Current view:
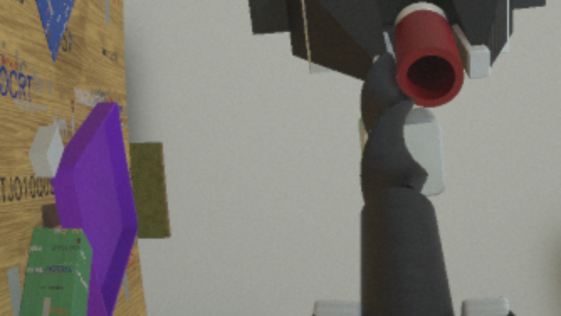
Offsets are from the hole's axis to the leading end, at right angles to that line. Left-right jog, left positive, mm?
-11.6 mm
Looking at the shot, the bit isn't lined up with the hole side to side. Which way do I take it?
Right
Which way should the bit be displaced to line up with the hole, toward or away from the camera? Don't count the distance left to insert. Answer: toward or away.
away
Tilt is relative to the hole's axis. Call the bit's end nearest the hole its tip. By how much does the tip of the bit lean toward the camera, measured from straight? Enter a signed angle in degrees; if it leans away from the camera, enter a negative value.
-2°
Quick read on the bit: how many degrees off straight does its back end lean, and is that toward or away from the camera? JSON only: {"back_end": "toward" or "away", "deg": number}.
{"back_end": "toward", "deg": 2}
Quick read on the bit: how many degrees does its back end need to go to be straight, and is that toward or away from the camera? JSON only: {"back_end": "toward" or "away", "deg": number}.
{"back_end": "away", "deg": 2}
